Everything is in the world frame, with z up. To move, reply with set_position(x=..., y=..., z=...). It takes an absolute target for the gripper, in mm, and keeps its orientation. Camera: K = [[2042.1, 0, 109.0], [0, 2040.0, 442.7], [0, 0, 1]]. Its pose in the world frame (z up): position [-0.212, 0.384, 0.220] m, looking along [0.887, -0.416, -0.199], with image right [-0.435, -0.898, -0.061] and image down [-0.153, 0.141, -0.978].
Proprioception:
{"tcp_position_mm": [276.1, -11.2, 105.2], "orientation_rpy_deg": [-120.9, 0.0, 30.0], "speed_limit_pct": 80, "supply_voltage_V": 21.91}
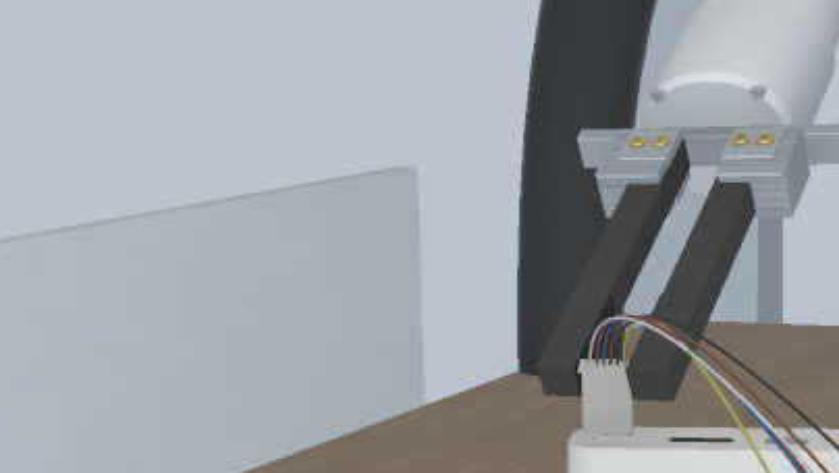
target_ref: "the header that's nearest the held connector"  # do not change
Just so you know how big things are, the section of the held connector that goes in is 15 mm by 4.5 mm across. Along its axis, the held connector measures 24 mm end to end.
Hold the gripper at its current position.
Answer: set_position(x=276.1, y=-11.2, z=105.2)
